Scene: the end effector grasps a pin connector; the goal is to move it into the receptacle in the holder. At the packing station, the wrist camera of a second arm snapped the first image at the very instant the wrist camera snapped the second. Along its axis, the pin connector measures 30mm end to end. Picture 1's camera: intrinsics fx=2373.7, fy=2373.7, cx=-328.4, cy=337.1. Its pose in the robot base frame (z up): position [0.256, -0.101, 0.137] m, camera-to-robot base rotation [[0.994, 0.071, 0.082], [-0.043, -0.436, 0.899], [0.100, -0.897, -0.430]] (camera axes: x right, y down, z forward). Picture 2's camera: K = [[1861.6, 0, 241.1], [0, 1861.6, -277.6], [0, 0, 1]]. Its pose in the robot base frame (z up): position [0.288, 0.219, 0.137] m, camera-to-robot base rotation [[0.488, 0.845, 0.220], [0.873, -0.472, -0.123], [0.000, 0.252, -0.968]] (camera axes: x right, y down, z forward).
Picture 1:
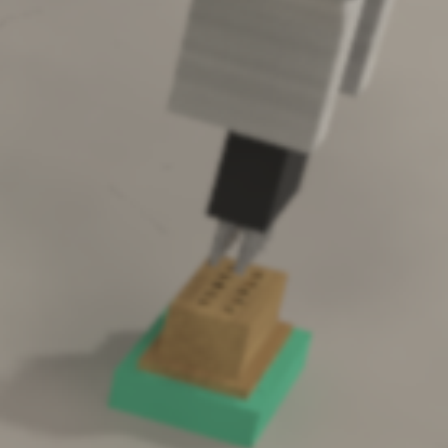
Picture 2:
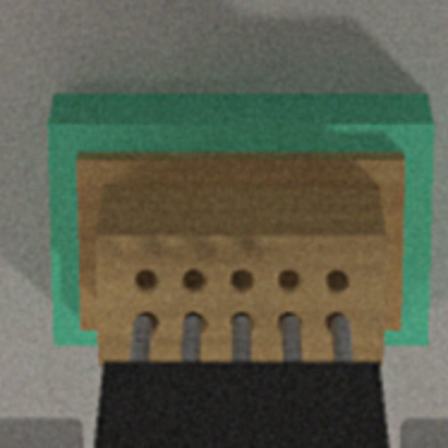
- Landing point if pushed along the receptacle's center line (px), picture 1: [231, 288]
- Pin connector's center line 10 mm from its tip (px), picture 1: [258, 182]
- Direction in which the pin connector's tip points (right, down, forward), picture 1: [-0.14, 0.88, 0.45]
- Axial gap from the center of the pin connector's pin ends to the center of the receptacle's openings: 5.4 mm
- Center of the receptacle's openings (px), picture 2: [240, 302]
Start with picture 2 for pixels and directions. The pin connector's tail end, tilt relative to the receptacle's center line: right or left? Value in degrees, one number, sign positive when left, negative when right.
0
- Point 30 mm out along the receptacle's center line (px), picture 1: [277, 74]
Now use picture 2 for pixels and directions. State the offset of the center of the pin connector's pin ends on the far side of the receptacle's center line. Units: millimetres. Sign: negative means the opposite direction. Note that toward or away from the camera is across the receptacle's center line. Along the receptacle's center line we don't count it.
+0.1
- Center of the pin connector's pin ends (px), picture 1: [239, 251]
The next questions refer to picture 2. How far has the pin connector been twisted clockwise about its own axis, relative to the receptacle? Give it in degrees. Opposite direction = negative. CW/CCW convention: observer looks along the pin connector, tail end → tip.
0
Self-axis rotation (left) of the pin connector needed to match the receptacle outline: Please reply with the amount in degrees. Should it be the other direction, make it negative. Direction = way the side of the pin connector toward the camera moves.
0
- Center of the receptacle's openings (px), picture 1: [230, 288]
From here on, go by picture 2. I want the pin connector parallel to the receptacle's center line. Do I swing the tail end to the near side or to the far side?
Near side
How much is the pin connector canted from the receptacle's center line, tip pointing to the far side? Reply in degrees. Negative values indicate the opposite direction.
-3
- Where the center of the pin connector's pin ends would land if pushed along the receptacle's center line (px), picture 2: [241, 303]
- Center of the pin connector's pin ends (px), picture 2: [241, 345]
